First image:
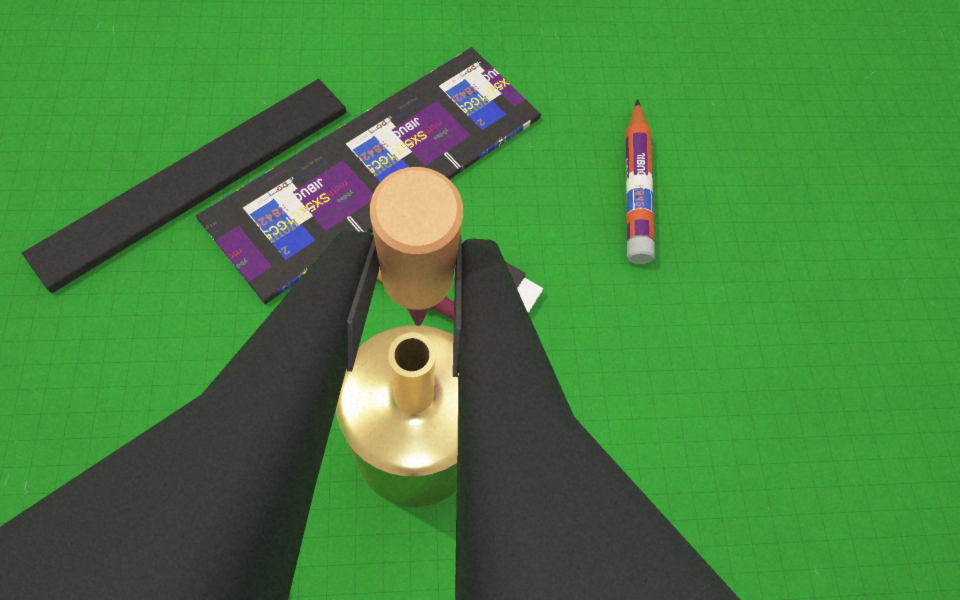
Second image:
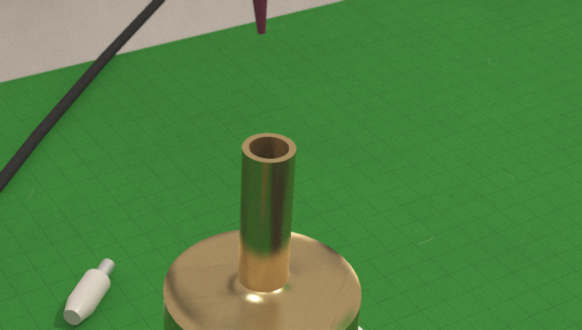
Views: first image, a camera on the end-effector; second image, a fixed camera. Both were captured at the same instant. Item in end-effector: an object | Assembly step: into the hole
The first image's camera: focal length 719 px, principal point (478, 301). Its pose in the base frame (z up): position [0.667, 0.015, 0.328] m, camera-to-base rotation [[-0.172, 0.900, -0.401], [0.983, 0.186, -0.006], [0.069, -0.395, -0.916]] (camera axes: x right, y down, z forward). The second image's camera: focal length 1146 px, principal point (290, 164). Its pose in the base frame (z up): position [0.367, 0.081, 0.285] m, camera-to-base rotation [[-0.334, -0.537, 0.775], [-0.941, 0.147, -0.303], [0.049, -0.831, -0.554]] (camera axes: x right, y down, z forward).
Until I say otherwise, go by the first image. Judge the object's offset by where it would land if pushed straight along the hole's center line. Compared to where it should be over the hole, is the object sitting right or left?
right
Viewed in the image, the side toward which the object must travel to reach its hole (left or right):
Left
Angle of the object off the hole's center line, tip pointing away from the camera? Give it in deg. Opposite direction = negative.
9
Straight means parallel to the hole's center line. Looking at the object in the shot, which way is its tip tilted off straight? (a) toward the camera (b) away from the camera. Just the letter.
b
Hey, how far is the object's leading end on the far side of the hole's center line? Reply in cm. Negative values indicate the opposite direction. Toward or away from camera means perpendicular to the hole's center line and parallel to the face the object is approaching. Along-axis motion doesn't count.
-0.25
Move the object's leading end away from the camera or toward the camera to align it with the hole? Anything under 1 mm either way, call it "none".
away
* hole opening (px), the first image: (412, 354)
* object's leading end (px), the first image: (418, 322)
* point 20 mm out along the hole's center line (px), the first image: (410, 330)
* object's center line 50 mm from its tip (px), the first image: (417, 263)
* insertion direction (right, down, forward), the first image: [-0.07, 0.40, 0.92]
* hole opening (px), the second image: (269, 147)
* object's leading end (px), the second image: (261, 32)
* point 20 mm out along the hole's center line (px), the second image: (272, 79)
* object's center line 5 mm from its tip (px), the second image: (260, 13)
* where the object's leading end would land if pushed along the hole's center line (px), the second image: (257, 145)
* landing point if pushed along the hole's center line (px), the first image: (419, 362)
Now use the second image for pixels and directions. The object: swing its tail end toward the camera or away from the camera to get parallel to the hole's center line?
toward
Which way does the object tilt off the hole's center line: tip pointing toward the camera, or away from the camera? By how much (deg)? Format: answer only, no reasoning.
toward, 8°
